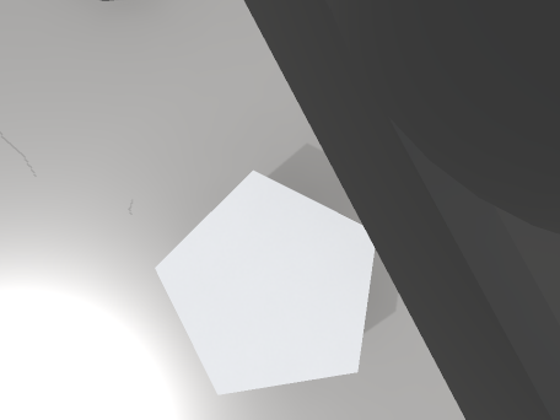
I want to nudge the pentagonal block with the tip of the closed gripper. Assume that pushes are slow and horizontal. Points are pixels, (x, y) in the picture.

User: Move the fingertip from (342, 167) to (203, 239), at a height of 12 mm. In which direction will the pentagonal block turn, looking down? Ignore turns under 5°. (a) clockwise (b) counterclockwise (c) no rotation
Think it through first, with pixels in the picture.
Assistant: In the picture, it goes mostly left.
The center of mass is at (268, 285).
The push's line passes above the center of mass.
Pushing left, above the center of mass, turns it counterclockwise.
Answer: b
